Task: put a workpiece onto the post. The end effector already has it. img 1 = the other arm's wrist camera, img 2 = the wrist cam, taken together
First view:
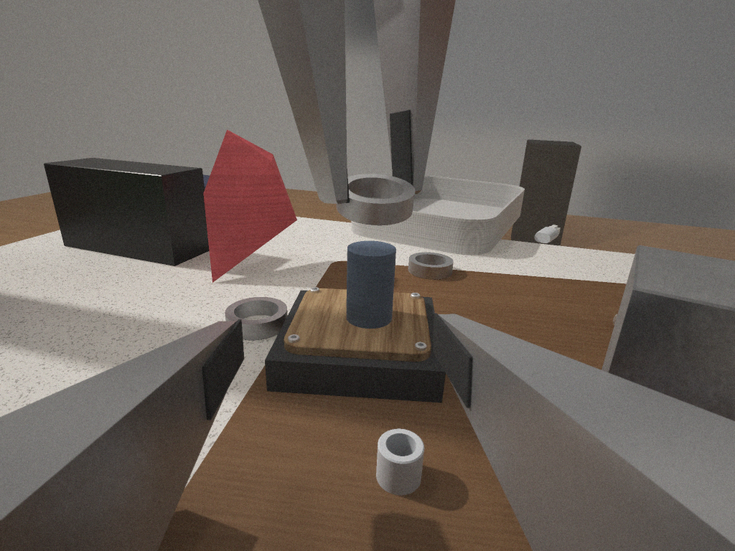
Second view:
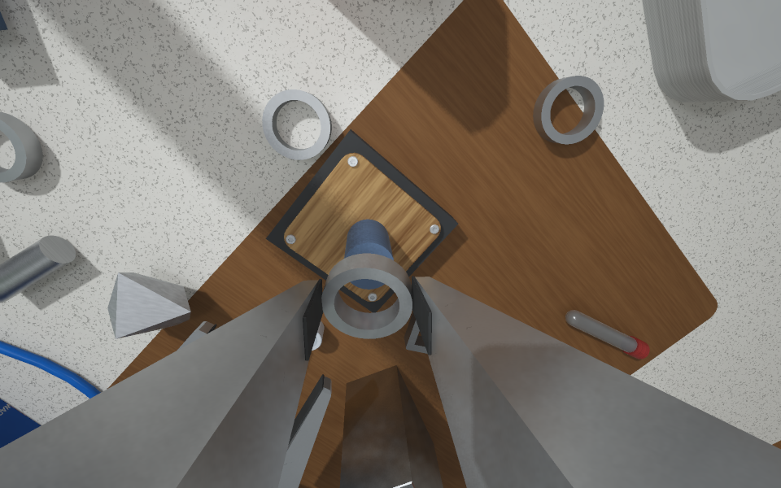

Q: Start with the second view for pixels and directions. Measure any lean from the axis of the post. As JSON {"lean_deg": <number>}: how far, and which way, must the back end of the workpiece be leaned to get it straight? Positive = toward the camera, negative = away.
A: {"lean_deg": 10}

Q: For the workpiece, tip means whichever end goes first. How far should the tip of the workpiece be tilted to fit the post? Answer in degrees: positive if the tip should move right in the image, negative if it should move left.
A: -6°

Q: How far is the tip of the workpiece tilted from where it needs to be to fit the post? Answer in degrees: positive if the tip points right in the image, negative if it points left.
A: +6°

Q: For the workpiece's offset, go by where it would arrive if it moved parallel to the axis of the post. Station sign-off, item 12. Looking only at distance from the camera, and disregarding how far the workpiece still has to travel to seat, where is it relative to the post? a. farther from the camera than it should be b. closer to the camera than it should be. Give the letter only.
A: a

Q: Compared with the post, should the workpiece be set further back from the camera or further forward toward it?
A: Further forward
